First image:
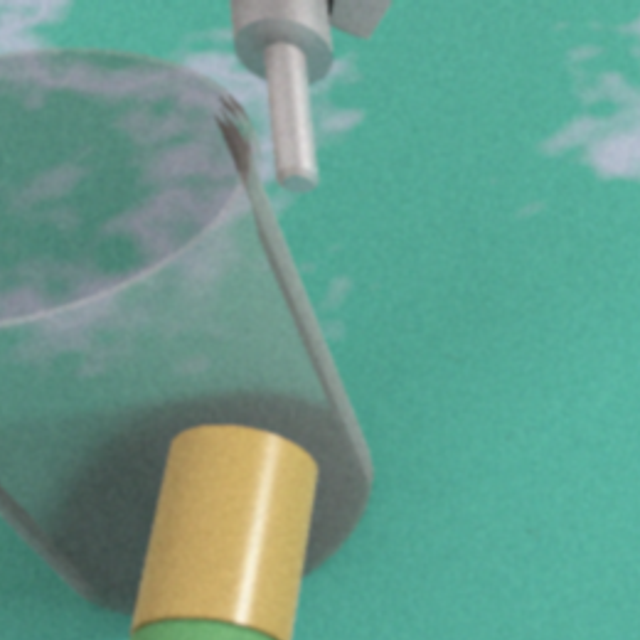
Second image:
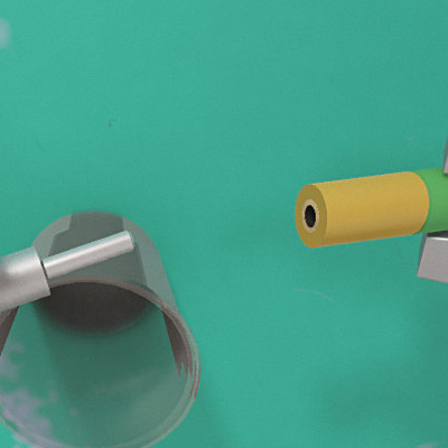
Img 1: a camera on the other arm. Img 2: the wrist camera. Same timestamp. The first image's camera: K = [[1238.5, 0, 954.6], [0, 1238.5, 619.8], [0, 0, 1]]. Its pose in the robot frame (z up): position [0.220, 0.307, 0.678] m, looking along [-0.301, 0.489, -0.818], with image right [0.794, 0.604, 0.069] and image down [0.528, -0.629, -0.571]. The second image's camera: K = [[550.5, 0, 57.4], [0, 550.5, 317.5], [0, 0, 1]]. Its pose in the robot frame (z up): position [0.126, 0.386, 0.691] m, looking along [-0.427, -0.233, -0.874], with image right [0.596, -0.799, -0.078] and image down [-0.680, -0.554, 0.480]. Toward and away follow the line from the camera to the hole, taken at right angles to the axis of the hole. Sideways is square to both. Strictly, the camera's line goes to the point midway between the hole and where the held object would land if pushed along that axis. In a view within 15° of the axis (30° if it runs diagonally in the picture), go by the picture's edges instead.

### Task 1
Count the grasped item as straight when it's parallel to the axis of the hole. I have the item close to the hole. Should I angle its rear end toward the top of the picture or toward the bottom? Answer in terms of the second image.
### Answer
Top
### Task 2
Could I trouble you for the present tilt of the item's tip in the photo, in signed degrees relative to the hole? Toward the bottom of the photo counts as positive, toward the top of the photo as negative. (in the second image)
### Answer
-11°
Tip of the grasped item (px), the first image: (297, 184)
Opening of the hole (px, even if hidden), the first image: (245, 461)
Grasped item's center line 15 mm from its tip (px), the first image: (286, 74)
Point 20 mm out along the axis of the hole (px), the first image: (277, 293)
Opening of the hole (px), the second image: (310, 216)
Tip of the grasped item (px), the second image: (132, 239)
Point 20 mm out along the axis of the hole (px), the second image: (207, 229)
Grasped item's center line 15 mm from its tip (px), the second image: (57, 265)
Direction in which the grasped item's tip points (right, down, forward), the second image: [0.95, -0.33, 0.02]
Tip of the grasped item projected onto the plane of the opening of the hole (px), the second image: (310, 216)
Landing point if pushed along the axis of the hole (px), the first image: (246, 461)
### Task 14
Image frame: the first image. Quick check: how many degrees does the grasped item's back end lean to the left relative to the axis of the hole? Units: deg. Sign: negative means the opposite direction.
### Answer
11
